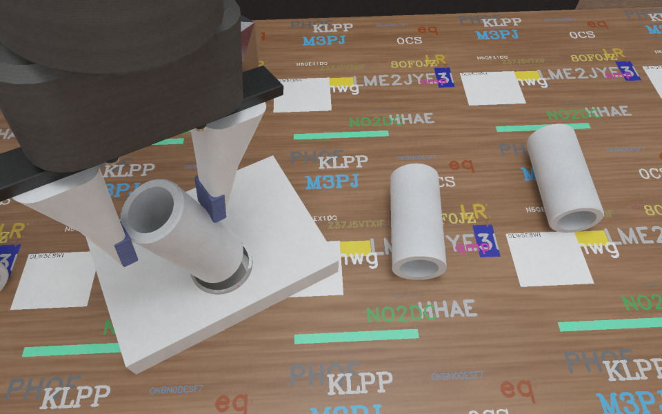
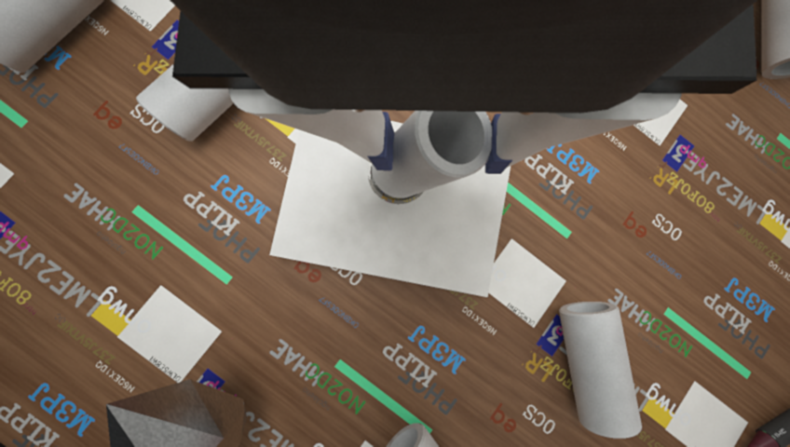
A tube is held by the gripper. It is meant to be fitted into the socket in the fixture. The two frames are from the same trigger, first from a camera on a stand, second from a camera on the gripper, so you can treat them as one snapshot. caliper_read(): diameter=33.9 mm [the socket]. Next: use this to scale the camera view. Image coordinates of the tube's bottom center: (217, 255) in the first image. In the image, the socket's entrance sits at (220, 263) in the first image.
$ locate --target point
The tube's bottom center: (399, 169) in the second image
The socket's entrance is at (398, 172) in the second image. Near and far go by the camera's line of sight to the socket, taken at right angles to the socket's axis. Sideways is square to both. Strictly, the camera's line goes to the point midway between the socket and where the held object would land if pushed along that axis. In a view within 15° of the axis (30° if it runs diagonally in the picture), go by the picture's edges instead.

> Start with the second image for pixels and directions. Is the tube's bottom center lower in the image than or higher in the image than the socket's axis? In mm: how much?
lower, 1 mm
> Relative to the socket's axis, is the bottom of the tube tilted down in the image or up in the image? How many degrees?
up, 2°
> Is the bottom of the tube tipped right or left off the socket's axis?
left
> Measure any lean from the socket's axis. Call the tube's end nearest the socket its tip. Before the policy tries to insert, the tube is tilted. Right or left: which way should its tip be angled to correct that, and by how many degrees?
Right, 16 degrees
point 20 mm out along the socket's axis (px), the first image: (213, 247)
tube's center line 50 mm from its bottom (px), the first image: (171, 224)
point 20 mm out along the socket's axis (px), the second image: (400, 163)
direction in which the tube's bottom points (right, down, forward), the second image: [-0.34, 0.03, 0.94]
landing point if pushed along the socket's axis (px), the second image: (398, 173)
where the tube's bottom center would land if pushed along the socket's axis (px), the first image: (220, 262)
